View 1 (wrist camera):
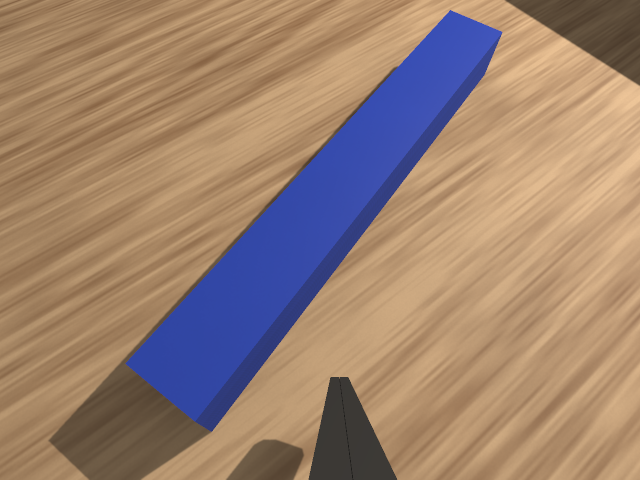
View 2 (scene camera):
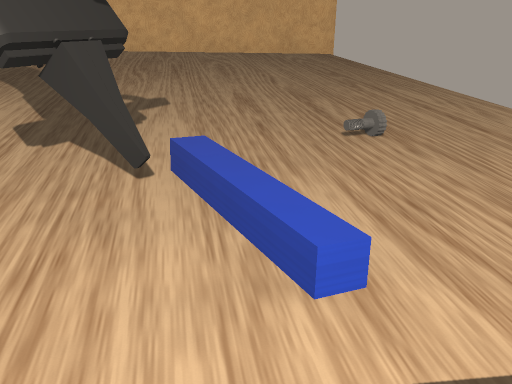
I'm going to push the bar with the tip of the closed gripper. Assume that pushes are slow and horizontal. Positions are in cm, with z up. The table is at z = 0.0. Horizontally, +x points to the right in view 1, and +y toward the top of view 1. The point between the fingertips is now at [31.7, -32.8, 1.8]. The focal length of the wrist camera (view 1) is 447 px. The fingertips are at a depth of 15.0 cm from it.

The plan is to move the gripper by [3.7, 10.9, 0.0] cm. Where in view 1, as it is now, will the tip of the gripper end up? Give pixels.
[414, 146]

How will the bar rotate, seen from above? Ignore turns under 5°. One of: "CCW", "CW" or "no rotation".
no rotation

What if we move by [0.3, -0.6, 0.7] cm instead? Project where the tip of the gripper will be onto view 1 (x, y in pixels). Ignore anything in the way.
[351, 411]
